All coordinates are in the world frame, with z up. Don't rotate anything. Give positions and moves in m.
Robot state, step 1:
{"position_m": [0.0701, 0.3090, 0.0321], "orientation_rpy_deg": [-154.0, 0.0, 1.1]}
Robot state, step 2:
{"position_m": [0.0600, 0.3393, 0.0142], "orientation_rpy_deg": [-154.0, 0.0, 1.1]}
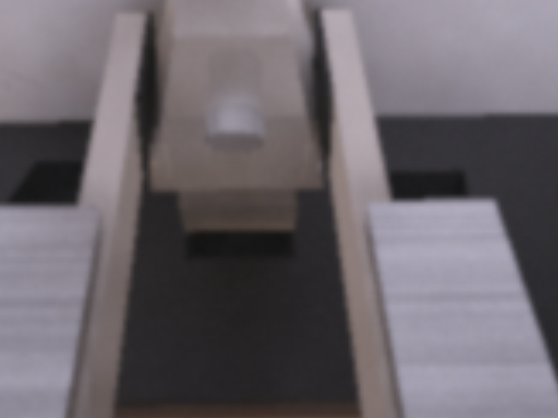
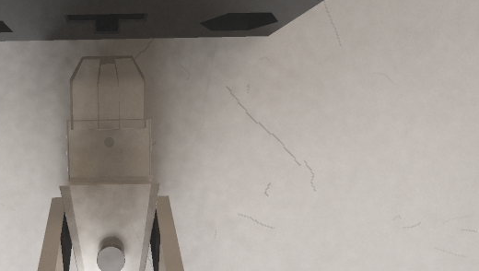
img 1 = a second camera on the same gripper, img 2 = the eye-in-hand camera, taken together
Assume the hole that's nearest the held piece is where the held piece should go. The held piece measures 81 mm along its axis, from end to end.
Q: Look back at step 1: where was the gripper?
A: [0.0701, 0.3090, 0.0321]
